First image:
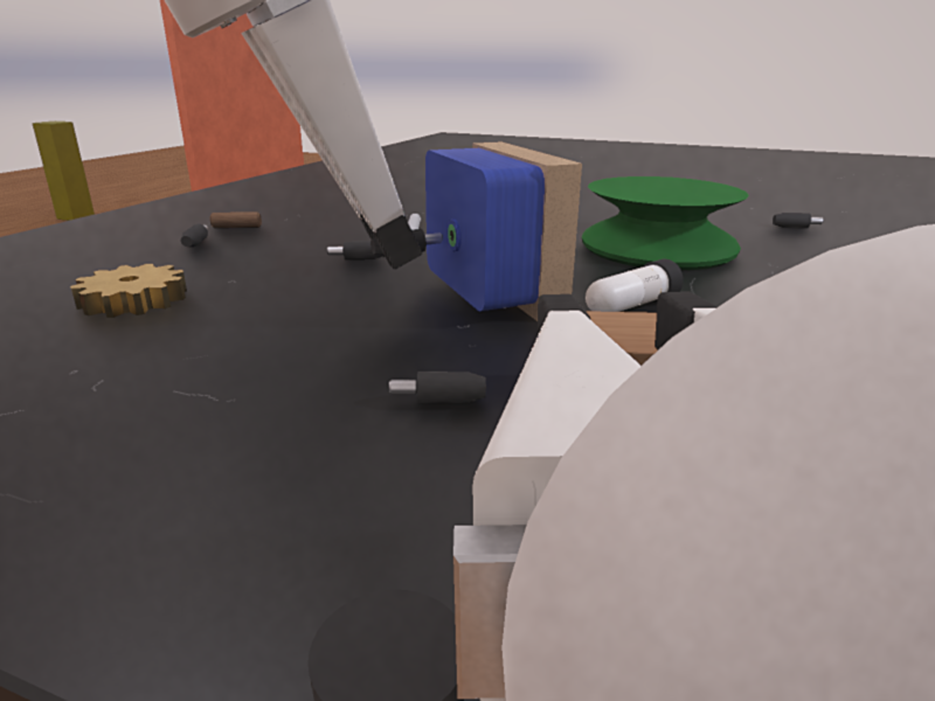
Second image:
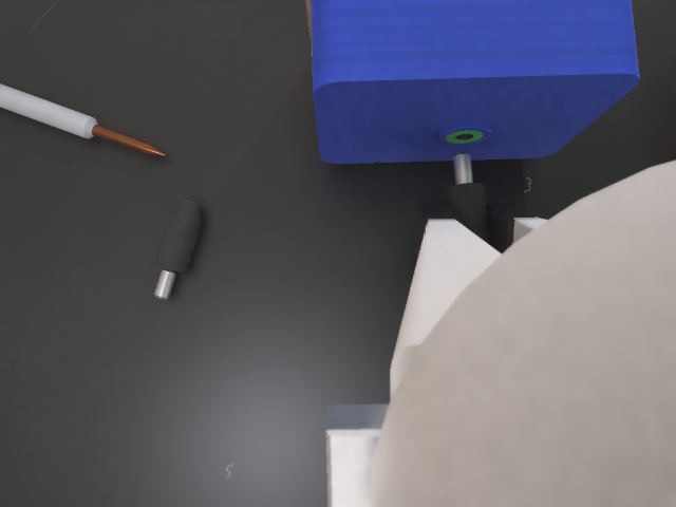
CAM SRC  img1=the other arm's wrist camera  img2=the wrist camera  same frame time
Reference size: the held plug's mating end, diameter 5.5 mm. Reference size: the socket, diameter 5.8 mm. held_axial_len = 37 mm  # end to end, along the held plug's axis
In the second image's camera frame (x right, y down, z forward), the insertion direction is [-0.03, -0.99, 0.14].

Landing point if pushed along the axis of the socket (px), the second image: (460, 138)
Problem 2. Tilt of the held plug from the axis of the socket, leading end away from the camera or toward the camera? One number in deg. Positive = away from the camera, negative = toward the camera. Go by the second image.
-2
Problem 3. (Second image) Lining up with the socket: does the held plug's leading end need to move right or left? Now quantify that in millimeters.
1.1 mm right
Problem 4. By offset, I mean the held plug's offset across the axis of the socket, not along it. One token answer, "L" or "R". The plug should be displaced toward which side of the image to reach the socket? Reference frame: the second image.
R
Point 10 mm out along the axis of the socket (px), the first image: (434, 237)
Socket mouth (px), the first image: (452, 235)
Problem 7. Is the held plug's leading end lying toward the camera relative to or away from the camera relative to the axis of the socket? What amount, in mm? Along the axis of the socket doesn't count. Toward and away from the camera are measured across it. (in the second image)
0.7 mm away
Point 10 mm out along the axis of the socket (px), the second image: (466, 167)
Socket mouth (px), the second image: (464, 137)
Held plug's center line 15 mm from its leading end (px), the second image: (466, 199)
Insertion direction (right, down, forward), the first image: [0.92, -0.15, 0.35]
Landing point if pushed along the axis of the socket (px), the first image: (451, 236)
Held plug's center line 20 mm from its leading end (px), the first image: (405, 242)
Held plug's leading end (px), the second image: (461, 154)
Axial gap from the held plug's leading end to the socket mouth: 5.4 mm
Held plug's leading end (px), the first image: (441, 237)
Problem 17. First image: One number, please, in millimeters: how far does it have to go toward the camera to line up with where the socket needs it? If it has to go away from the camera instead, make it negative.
+1.2 mm
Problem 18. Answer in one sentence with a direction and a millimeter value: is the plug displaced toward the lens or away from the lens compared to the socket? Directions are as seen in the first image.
It is displaced 1.2 mm away from the lens.
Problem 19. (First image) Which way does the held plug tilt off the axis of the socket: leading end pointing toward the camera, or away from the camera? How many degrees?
2 deg away
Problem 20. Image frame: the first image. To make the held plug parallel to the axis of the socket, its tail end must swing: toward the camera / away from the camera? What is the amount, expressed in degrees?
2 deg away
